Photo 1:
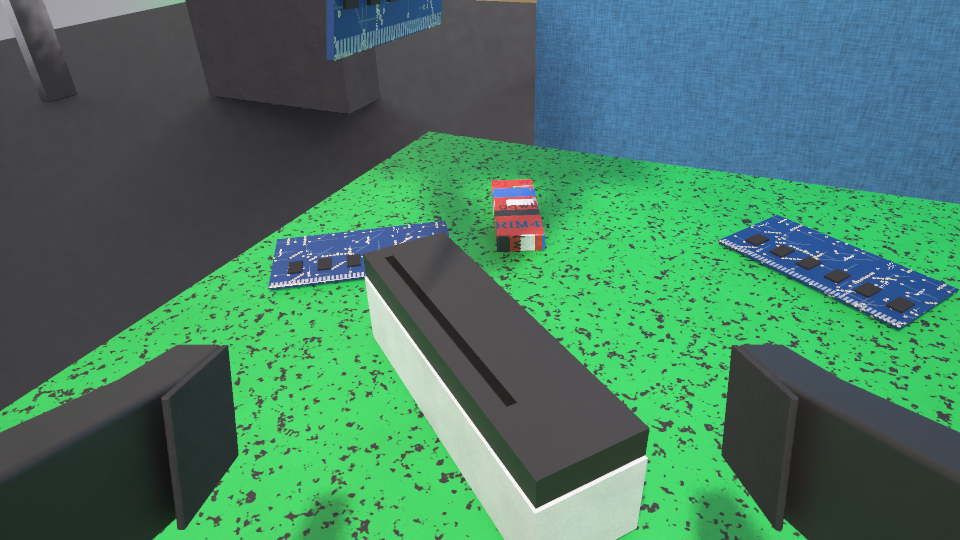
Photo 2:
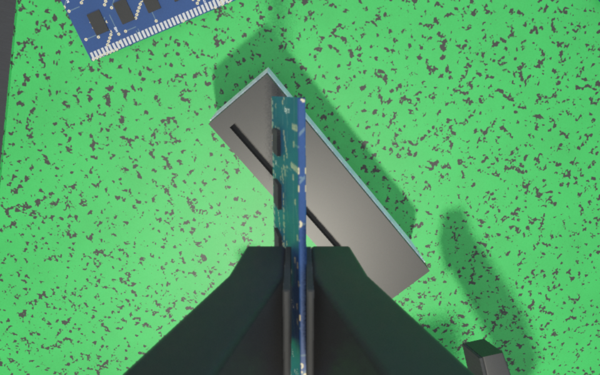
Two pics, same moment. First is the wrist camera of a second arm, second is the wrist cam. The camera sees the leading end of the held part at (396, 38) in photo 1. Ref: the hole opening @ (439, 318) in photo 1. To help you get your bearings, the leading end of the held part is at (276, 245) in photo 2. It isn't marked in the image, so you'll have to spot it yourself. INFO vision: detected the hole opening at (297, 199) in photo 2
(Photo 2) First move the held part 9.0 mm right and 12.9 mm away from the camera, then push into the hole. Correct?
Not yet. Tilt the held part's back end 7° left and 6° away from the camera, pivoting on its leading end. Turn it 40° counterclockwise, as seen from its back end. Then make that move, and slide it straight in.
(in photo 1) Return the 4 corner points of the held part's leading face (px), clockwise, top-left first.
(330, 59), (434, 24), (439, 25), (338, 60)
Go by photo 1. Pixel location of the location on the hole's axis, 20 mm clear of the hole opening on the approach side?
(435, 265)
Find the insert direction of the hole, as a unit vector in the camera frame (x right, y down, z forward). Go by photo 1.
[0.03, 0.85, 0.53]
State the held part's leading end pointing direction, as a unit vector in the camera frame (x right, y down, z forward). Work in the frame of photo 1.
[-0.11, 0.88, 0.45]
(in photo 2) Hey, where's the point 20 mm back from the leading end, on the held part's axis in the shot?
(285, 267)
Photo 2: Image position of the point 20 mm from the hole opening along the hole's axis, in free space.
(299, 213)
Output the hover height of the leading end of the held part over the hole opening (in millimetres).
84.1
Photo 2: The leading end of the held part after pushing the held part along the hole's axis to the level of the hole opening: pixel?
(276, 174)
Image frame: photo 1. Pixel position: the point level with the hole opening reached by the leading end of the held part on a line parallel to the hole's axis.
(421, 294)
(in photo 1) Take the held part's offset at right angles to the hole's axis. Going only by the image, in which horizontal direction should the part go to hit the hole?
Rightward
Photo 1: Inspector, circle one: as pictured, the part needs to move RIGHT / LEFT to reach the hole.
Right
